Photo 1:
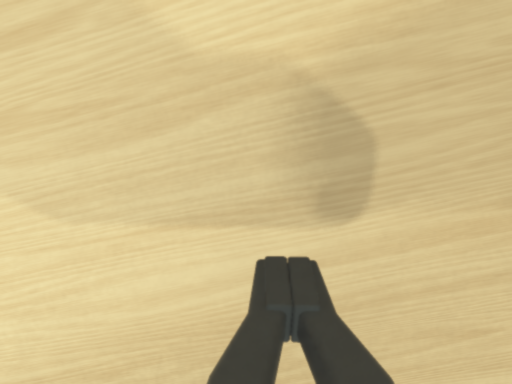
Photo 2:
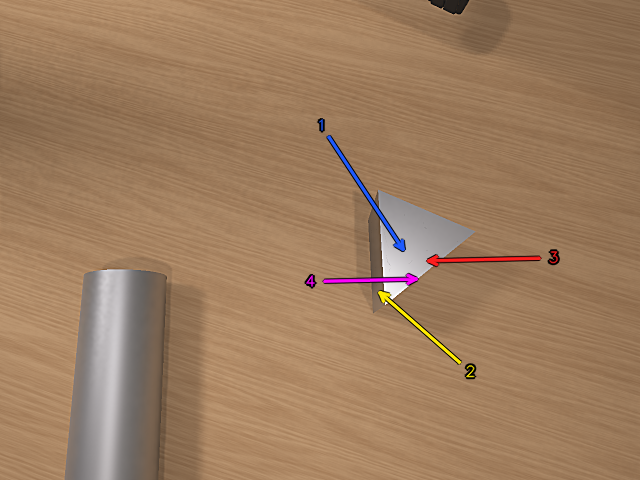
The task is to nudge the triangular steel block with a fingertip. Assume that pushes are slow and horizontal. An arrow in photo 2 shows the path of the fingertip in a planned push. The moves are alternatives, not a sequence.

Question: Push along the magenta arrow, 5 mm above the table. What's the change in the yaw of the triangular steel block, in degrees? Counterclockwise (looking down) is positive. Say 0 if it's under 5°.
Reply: 62

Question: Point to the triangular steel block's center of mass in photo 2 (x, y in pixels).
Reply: (403, 252)

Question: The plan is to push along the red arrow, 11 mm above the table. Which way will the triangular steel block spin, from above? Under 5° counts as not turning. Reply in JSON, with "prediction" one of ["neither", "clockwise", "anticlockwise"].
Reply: {"prediction": "anticlockwise"}
